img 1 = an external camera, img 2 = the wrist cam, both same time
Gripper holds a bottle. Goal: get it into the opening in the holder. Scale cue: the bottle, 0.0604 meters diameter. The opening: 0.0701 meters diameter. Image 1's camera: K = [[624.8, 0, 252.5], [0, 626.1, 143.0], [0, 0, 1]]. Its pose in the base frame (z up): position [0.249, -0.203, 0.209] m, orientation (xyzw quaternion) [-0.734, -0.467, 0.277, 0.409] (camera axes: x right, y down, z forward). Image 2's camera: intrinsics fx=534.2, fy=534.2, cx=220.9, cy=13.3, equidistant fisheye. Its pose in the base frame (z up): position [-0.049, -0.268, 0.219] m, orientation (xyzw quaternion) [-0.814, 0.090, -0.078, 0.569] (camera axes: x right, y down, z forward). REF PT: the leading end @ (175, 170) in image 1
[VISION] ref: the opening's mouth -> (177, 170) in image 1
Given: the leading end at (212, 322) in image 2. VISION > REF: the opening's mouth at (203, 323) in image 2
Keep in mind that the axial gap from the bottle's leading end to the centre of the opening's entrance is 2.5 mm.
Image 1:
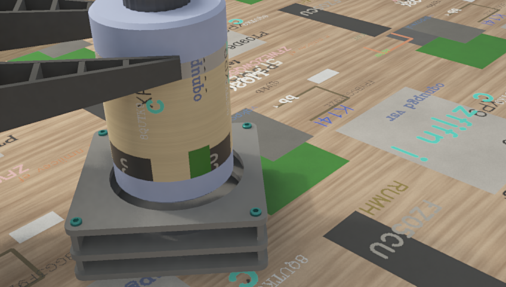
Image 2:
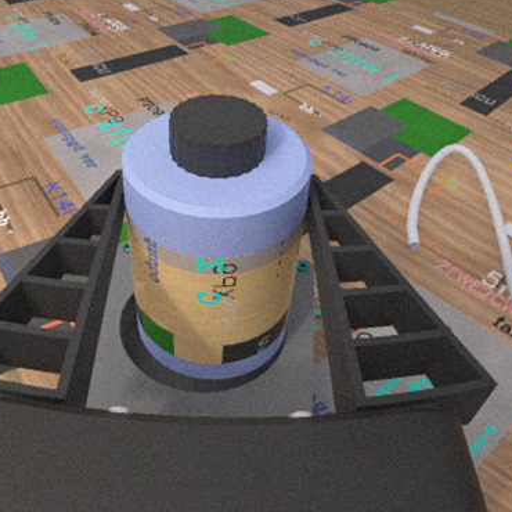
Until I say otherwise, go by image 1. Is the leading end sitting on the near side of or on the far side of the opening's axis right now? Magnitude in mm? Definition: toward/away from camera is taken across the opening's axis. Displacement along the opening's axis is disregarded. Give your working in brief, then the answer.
Image 1: leading end at (175, 170), opening at (177, 170)
Image 2: leading end at (212, 322), opening at (203, 323)
Let g be the gap along the axis, d the offset away from image 1's camera, and s the offset to the right in image 1
s ≈ -1.0 mm
In image 1 it looks 0.1 mm out along the axis: 0.84 g + 0.54 d = 0.1
In image 2 it looks 3.6 mm across the axis (right is positive): -1.0 d + 0.05 s = 3.6
Solving: g = 2.5 mm, d = -3.6 mm
Final answer: 3.6 mm to the near side
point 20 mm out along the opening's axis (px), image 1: (173, 137)
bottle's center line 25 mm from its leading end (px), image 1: (170, 128)
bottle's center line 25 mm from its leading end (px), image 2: (213, 284)
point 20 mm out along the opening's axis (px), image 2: (203, 294)
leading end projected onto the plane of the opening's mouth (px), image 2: (212, 325)
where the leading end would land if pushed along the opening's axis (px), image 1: (175, 174)

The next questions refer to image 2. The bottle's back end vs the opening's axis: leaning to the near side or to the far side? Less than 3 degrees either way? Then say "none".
none

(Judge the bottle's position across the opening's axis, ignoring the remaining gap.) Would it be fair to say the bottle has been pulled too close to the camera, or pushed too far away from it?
pulled
